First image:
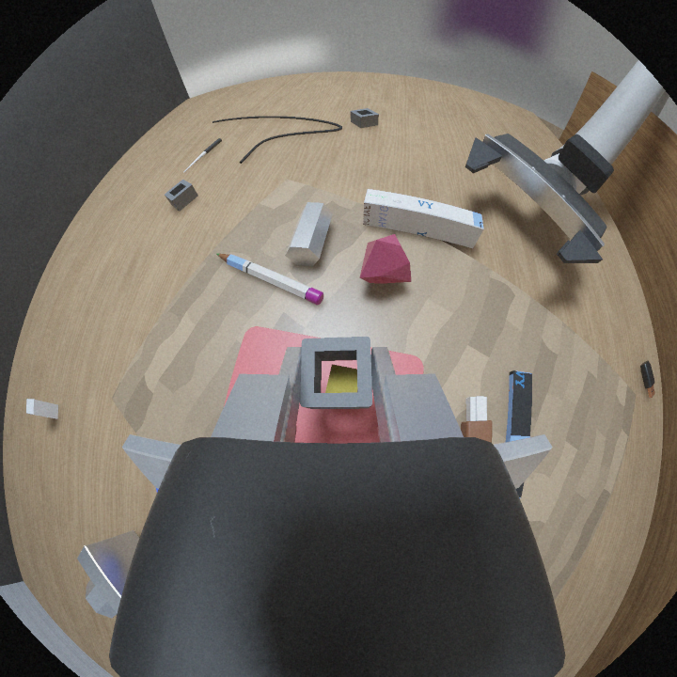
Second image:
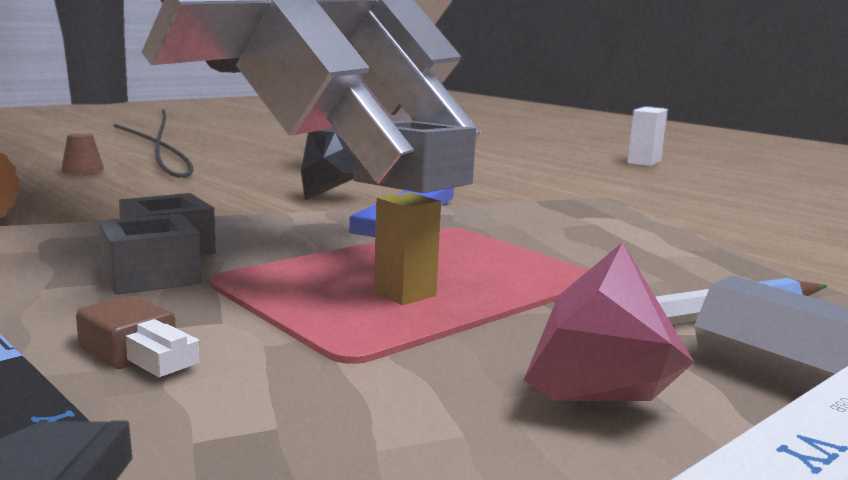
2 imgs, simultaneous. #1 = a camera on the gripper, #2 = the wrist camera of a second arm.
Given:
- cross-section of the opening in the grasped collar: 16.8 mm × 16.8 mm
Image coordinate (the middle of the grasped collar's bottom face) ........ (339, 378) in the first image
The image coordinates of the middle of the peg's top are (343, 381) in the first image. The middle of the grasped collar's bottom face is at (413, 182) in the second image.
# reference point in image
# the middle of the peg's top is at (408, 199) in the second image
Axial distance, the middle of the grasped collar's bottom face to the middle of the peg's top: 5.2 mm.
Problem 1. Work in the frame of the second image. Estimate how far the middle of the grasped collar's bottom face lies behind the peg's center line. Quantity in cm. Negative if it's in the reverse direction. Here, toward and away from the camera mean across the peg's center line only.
+0.10
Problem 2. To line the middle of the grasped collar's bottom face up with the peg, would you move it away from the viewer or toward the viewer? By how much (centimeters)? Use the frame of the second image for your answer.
toward, 0.10 cm
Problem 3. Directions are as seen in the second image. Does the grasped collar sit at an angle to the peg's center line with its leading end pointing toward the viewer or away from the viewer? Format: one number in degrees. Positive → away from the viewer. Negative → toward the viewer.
-3
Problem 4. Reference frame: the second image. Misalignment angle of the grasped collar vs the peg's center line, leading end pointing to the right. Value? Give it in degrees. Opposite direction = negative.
0
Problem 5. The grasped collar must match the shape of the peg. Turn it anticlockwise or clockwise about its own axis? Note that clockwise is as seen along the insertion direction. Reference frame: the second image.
clockwise
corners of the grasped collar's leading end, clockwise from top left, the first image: (310, 350), (369, 348), (370, 408), (309, 409)
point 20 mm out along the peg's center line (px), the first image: (342, 373)
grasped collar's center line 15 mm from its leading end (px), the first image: (336, 372)
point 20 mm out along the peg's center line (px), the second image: (411, 136)
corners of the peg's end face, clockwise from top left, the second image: (376, 197), (411, 192), (441, 201), (406, 206)
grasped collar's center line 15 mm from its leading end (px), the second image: (415, 135)
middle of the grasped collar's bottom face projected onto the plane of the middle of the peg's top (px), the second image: (413, 198)
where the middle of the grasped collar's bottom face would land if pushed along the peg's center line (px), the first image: (340, 380)
